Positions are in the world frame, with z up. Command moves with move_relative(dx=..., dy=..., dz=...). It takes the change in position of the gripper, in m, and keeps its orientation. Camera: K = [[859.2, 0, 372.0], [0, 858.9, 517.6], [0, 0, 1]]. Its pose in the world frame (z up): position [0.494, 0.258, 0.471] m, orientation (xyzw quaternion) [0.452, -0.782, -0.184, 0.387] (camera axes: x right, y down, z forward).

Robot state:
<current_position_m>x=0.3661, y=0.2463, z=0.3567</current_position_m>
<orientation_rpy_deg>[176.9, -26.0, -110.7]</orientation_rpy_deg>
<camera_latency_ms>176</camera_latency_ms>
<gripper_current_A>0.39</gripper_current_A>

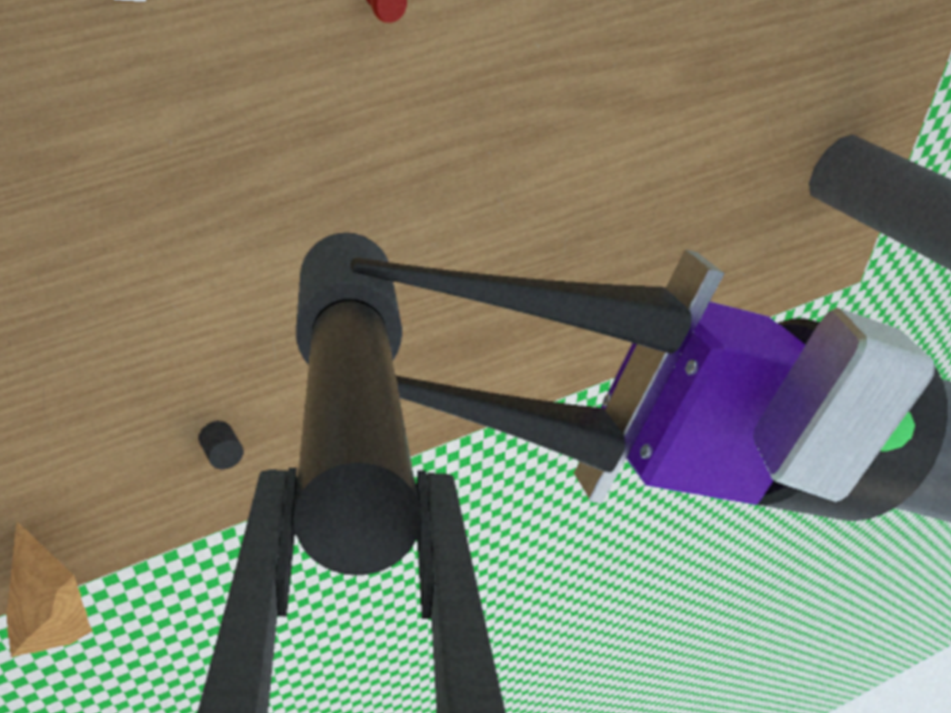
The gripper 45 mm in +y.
move_relative(dx=0.0000, dy=0.0450, dz=0.0000)
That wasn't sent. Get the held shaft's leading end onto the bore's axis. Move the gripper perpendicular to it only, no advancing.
move_relative(dx=-0.0021, dy=0.0010, dz=0.0004)
